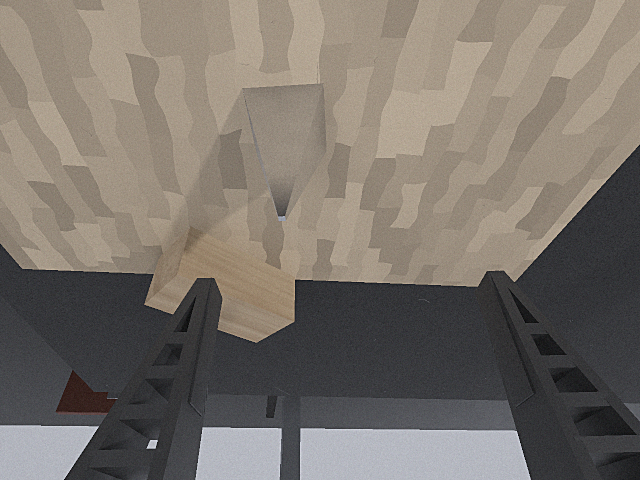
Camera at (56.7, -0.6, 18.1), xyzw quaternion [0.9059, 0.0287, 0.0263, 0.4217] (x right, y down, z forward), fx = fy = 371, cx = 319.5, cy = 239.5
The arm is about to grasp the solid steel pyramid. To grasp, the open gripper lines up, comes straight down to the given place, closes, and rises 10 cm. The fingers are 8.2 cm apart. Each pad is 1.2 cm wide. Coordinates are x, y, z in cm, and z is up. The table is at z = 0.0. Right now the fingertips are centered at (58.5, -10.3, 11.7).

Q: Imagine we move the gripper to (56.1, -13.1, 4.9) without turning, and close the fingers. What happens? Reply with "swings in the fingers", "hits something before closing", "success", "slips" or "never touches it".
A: success

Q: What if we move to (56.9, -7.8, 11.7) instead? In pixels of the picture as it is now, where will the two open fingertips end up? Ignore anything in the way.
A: (141, 233) and (459, 226)

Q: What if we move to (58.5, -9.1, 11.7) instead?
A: (212, 264) and (498, 257)

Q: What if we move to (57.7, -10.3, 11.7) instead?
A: (192, 287) and (454, 281)

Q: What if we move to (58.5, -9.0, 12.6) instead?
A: (207, 286) and (509, 279)
